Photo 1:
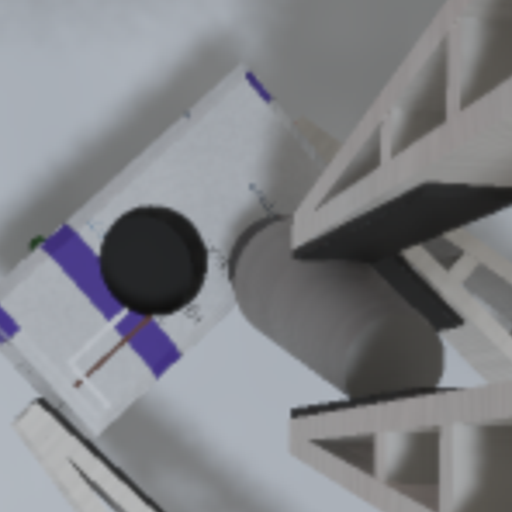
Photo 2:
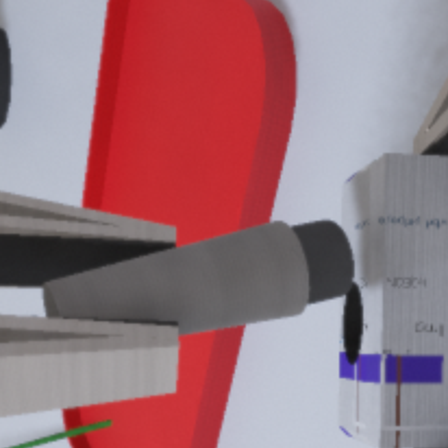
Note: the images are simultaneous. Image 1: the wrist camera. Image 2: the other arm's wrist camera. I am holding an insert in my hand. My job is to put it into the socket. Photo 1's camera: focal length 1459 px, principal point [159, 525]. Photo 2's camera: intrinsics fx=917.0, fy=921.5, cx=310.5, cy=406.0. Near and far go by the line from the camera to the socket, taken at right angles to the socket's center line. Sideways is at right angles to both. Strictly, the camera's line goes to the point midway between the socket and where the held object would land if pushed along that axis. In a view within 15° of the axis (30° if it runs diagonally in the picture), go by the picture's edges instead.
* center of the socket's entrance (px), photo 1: [154, 261]
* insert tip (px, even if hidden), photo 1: [275, 263]
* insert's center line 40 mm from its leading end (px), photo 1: [382, 355]
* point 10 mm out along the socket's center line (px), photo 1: [172, 250]
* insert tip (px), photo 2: [335, 257]
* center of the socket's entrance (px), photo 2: [352, 323]
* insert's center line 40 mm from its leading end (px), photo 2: [78, 314]
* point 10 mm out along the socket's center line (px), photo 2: [293, 322]
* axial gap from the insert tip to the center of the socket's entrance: 5 mm
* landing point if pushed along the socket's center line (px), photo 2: [369, 259]
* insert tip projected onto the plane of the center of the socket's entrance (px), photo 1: [262, 269]
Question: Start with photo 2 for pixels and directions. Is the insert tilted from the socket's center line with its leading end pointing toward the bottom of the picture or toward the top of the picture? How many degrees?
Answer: up, 13°
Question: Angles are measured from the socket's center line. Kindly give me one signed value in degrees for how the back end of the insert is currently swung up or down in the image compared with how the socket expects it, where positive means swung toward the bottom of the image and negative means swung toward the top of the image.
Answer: +13°
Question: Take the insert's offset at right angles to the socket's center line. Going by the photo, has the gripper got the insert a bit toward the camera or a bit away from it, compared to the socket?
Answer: A bit toward the camera, 9 mm.
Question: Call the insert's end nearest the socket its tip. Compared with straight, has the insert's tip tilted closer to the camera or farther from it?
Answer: Farther from the camera.
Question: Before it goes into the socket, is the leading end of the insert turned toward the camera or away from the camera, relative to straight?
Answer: away
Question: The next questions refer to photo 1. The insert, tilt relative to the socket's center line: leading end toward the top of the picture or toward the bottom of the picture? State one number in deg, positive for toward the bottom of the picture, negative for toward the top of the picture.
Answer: -17
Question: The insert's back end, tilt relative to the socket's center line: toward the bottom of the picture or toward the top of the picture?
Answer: down
